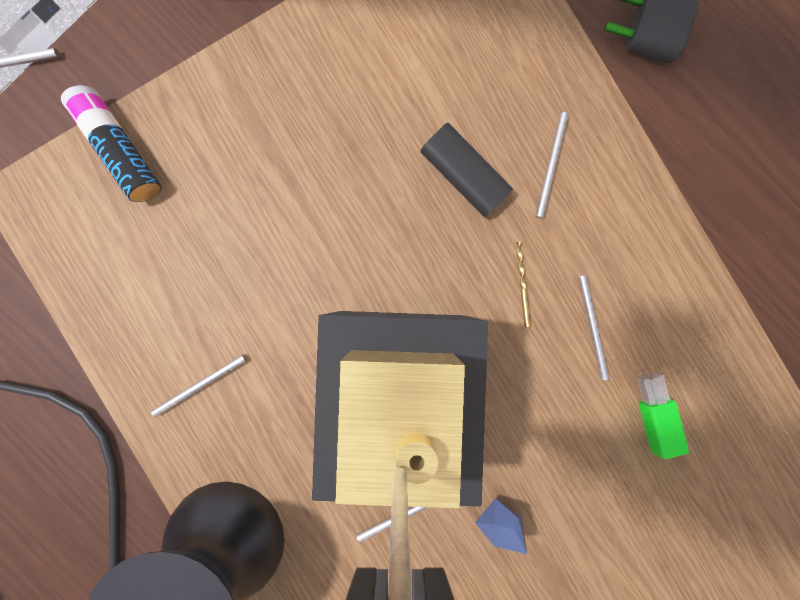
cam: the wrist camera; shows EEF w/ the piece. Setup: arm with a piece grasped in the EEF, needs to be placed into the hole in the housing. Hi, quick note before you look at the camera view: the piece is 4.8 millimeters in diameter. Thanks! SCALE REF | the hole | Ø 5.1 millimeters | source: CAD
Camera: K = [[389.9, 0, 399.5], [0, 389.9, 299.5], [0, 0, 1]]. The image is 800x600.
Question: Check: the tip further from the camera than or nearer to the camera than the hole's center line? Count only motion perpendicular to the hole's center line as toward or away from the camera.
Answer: Further
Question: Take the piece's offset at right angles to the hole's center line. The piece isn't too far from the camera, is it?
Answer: Yes, it is.
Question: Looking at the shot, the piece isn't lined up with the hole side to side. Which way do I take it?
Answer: Right
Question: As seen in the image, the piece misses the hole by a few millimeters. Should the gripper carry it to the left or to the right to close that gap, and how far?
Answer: To the right, 5.8 mm
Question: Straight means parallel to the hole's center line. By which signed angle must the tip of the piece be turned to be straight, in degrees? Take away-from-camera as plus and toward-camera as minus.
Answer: +4°
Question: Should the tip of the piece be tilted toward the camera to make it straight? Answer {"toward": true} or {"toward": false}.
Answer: {"toward": false}
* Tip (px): [399, 474]
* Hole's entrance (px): [416, 462]
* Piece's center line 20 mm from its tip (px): [399, 512]
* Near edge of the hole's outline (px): [416, 455]
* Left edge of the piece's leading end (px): [392, 475]
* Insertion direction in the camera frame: [0.00, 0.00, 1.00]
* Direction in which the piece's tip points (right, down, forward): [0.00, -0.07, 1.00]
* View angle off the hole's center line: 23°
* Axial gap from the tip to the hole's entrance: 2.0 mm
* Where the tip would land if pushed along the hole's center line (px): [399, 472]
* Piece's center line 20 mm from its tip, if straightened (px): [399, 507]
